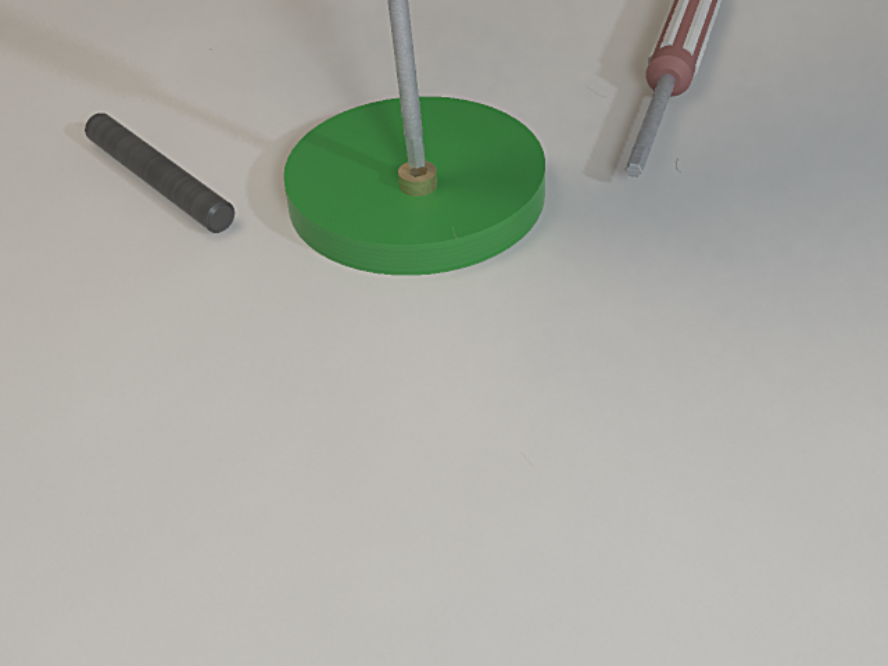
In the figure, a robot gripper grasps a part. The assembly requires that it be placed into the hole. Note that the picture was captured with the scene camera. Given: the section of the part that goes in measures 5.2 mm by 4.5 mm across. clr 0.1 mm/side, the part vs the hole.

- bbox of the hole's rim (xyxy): [408, 165, 426, 176]
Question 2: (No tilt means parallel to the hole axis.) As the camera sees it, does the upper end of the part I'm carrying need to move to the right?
Yes
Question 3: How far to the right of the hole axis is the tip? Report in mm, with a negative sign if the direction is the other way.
+0.1
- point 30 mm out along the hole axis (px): (410, 77)
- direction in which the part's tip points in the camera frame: [0.08, 0.74, 0.67]
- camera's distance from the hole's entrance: 34.5 cm
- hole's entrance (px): (417, 171)
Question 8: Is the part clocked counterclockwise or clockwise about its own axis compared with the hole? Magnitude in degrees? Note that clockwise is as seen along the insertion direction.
Hard to tell from this view: probably between 6.0 degrees clockwise and 25.0 degrees counterclockwise. I'd look again from closer, or from another side.
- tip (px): (417, 164)
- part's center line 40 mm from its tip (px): (402, 36)
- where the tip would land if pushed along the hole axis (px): (417, 169)
